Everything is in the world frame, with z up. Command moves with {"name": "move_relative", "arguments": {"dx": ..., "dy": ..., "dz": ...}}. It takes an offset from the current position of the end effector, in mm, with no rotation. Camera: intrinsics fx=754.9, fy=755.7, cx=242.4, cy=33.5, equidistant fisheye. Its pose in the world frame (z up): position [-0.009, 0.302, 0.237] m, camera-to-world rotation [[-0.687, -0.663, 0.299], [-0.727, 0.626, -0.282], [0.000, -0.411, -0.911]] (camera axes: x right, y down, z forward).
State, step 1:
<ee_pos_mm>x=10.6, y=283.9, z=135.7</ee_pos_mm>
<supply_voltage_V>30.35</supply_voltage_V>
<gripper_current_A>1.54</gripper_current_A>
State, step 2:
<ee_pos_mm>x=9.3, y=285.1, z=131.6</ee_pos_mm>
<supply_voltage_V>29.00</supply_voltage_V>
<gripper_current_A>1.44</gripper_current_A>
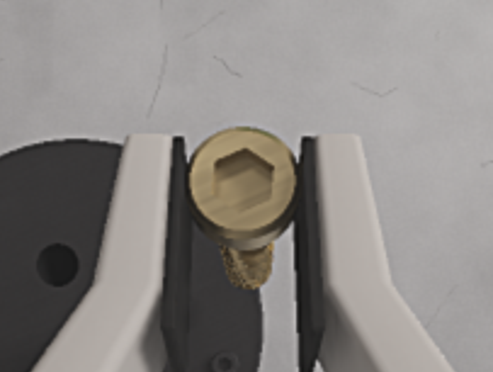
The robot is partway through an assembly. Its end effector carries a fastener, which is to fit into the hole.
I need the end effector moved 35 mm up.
{"name": "move_relative", "arguments": {"dx": 0.0, "dy": 0.0, "dz": 35.0}}
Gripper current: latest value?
1.44 A
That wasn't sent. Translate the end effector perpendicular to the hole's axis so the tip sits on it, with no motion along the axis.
{"name": "move_relative", "arguments": {"dx": 31.6, "dy": 31.7, "dz": 0.0}}
